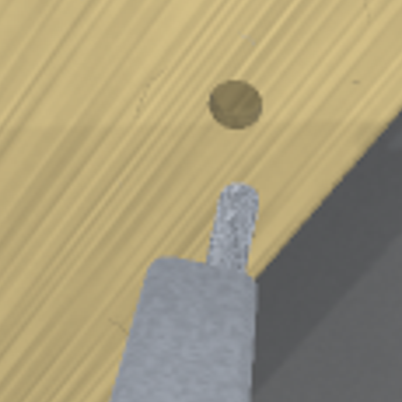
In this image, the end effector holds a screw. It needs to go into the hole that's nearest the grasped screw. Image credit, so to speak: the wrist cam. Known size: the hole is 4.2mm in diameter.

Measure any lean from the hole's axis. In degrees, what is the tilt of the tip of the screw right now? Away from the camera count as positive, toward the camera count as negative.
-6°
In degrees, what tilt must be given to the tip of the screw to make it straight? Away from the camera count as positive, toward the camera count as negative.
+6°
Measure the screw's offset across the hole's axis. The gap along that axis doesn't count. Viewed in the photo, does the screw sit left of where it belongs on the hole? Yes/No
No
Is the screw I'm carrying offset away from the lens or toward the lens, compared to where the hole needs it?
It's offset away from the lens.
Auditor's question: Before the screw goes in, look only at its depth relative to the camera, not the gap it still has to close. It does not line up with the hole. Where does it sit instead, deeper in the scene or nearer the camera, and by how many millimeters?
Deeper in the scene, 2.3 mm
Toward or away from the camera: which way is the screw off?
Away from the camera
